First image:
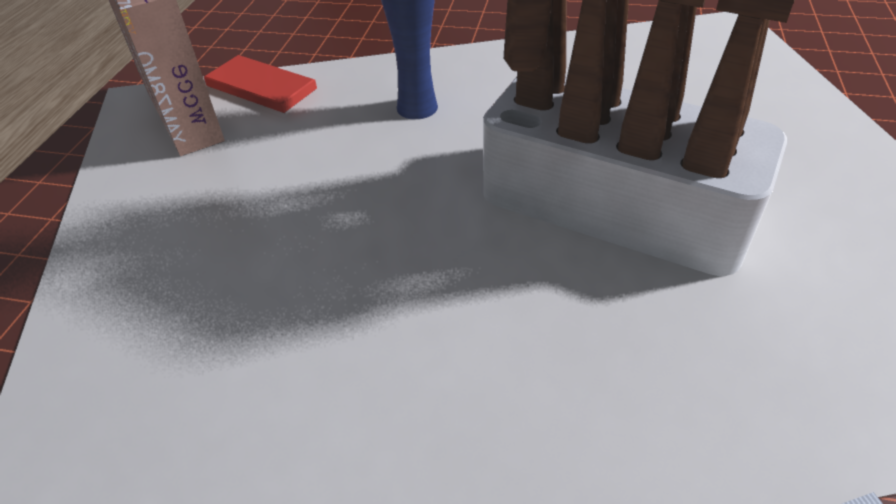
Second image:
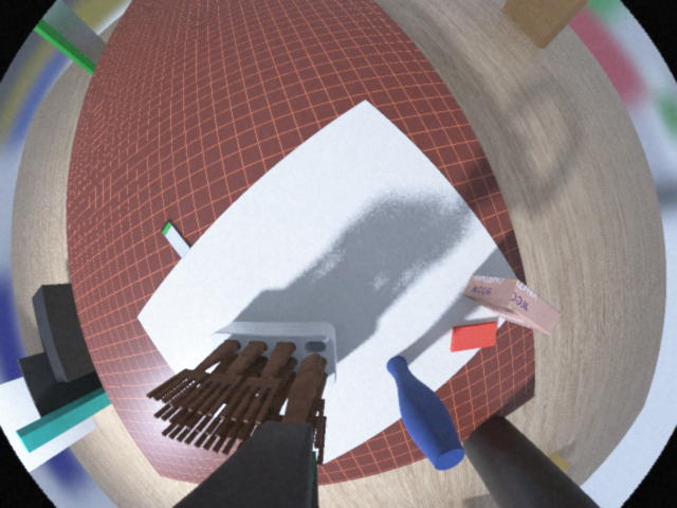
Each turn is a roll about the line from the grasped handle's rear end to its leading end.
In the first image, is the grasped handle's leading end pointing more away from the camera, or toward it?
away
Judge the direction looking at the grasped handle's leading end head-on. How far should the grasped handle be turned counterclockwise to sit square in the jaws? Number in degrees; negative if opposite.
31.4
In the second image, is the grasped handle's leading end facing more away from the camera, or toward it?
away
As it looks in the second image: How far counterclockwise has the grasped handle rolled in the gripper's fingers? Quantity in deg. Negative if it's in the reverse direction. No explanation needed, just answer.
31.4
